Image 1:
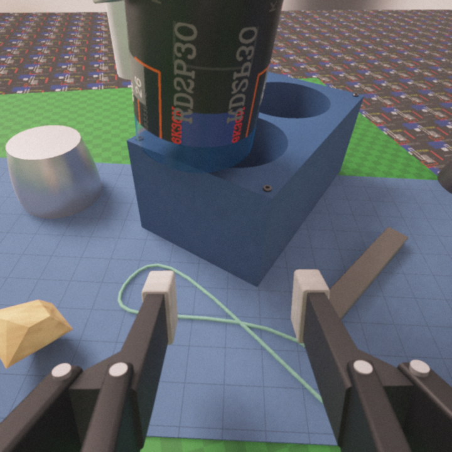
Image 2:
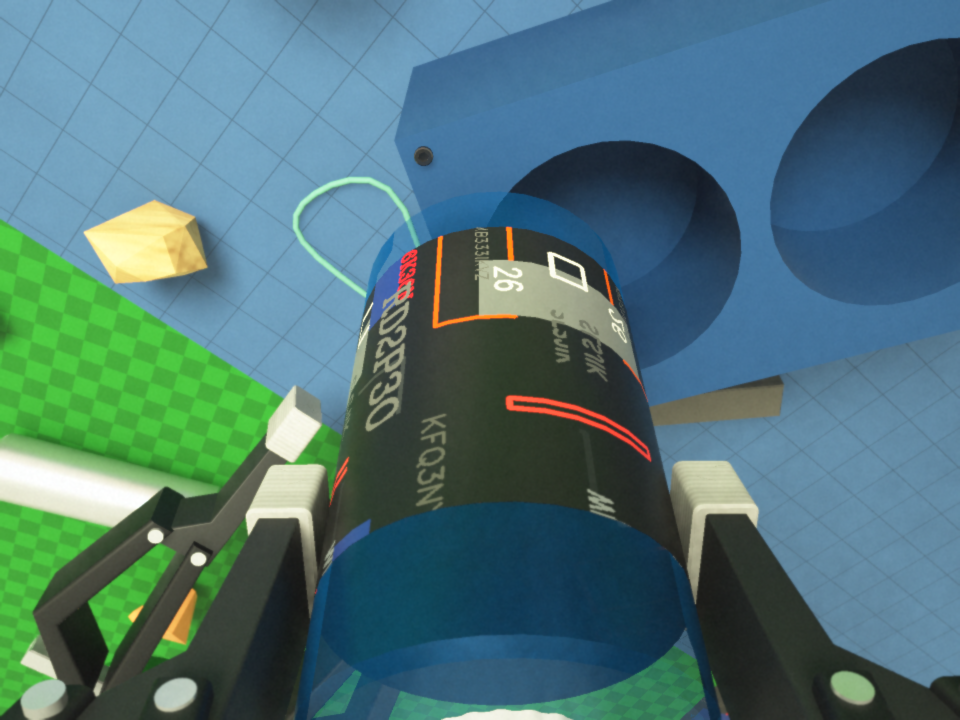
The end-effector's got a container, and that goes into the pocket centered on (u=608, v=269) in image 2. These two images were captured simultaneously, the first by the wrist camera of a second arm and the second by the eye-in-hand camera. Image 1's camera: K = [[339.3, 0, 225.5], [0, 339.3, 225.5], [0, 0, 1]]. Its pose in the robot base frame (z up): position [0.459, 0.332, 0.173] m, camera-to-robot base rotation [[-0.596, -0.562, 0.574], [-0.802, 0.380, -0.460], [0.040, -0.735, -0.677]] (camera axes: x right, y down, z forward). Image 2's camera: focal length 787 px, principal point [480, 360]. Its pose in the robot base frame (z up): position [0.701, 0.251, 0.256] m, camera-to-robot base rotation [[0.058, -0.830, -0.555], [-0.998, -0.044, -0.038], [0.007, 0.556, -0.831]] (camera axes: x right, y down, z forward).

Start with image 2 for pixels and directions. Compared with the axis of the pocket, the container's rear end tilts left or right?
left
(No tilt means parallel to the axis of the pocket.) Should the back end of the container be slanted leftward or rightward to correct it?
It should be slanted rightward.
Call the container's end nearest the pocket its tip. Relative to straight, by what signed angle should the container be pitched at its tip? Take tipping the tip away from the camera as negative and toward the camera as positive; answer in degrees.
-8°
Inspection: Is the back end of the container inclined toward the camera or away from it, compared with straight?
The back end is inclined 8° away from the camera.
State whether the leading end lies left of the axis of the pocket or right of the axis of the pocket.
left
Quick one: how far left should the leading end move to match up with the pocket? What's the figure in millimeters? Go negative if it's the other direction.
-30.5
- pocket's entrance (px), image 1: [232, 137]
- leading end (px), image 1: [195, 137]
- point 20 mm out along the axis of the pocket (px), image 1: [234, 106]
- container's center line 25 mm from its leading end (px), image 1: [197, 95]
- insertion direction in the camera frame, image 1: [-0.04, 0.73, 0.68]
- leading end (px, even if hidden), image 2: [493, 298]
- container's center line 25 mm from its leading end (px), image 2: [495, 363]
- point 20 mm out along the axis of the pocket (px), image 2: [620, 307]
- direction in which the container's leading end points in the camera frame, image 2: [-0.01, -0.66, 0.75]
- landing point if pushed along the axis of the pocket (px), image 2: [492, 279]
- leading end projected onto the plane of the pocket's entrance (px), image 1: [195, 154]
